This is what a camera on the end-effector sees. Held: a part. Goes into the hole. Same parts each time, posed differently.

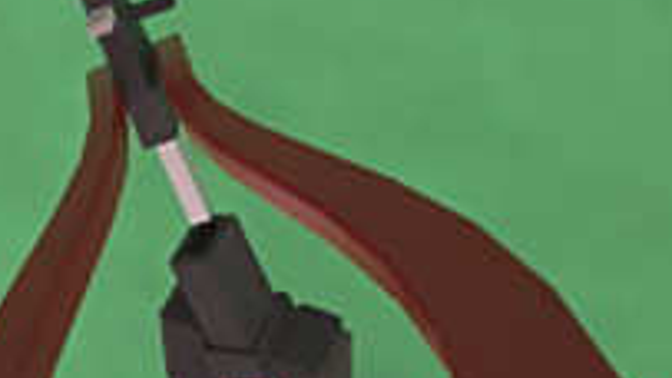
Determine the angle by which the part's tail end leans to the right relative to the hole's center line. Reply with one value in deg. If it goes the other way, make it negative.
2
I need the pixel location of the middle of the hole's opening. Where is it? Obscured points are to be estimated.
(202, 237)
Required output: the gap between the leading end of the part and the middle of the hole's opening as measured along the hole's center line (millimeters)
8.1

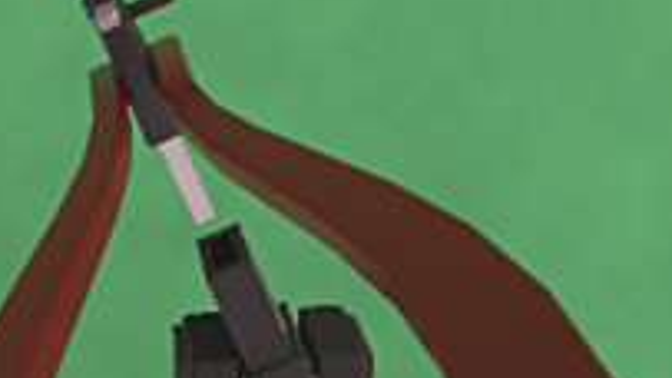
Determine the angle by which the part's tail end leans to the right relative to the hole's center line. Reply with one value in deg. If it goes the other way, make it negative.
0
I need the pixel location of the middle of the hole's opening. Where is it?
(222, 250)
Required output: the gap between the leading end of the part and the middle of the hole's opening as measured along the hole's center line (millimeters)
7.8

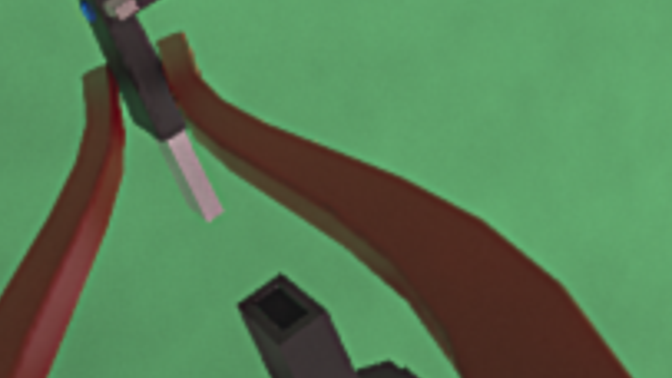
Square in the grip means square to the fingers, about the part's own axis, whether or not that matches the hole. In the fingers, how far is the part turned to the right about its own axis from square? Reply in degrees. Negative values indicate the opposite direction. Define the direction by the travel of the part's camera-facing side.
20
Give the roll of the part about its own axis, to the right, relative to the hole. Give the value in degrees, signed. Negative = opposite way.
0
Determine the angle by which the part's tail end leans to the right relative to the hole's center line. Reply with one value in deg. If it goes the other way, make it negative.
-1
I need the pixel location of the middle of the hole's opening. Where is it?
(280, 307)
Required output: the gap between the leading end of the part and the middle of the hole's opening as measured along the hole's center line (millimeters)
0.2

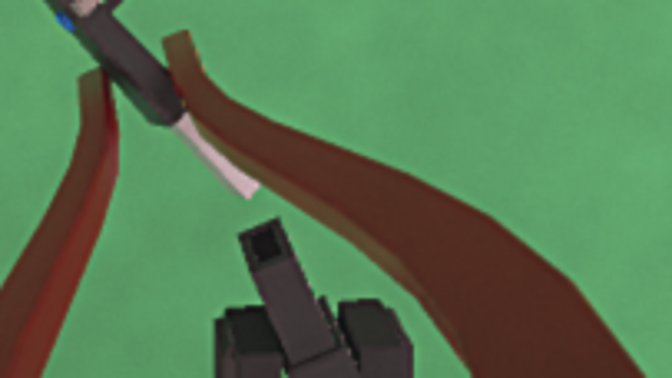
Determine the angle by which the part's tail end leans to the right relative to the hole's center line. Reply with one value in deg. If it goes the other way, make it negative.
-18
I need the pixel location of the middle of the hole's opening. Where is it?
(264, 244)
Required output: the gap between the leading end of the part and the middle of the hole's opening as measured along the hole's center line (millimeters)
13.2

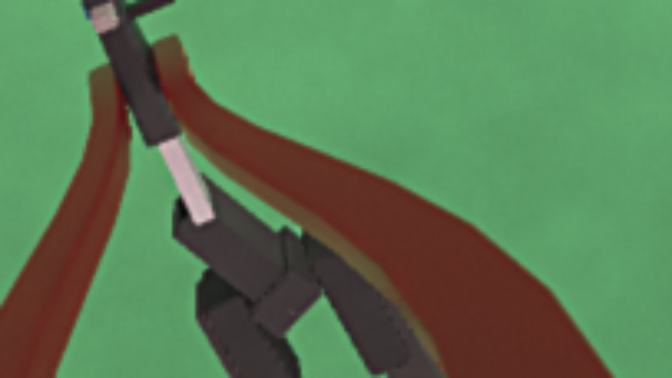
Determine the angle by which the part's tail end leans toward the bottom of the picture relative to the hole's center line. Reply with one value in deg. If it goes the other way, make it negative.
-23
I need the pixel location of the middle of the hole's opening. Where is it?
(187, 203)
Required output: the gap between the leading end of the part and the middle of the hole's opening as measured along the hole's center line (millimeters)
1.1
